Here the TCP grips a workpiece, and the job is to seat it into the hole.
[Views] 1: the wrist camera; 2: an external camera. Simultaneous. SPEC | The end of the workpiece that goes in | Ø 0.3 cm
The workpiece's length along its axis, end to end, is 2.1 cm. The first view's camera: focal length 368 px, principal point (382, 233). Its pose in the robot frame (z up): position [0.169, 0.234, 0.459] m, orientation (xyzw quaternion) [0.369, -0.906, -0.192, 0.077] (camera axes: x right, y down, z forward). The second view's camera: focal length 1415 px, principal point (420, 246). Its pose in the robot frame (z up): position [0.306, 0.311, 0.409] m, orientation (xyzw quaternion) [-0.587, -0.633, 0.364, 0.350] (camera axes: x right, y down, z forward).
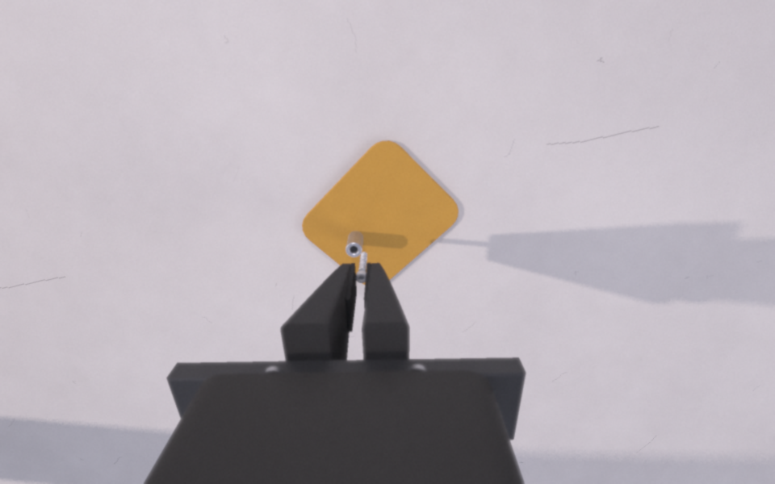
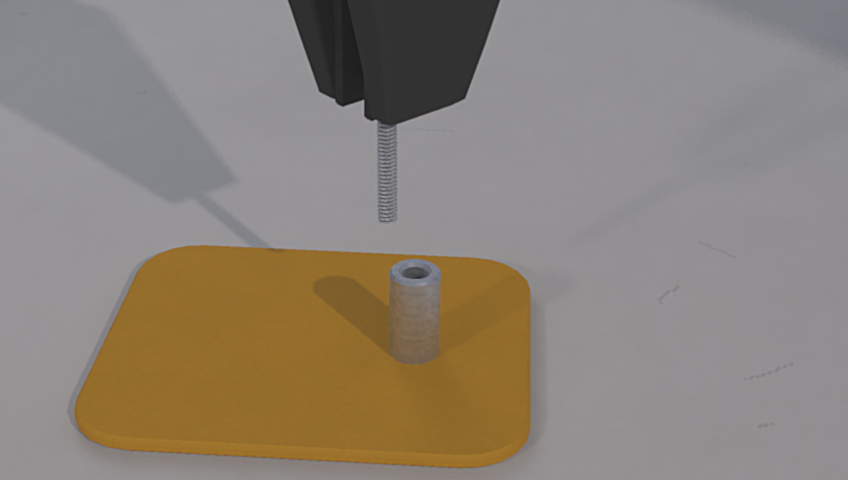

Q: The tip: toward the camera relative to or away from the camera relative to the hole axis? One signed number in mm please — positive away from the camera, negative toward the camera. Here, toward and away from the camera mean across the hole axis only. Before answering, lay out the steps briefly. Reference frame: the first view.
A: The first view: tip at (364, 254), hole at (353, 250)
The second view: tip at (387, 221), hole at (415, 270)
Let g be the gap along the axis, d the offset away from the first view's camera, and s the offset to the right in the first view
s ≈ 5.0 mm
In the first view it looks 1.2 mm out along the axis: 0.45 g + 0.89 d - 0.03 s = 1.2
In the second view it looks 7.3 mm out along the axis: 0.86 g + 0.27 d + 0.43 s = 7.3
Solving: g = 6.6 mm, d = -1.8 mm
Final answer: -1.8
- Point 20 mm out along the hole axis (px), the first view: (350, 271)
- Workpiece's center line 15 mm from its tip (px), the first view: (362, 270)
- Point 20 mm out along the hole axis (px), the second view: (416, 149)
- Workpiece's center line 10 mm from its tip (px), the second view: (387, 160)
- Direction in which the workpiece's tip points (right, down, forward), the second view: [-0.01, 0.87, 0.50]
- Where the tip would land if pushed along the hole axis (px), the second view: (387, 259)
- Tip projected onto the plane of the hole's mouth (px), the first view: (364, 248)
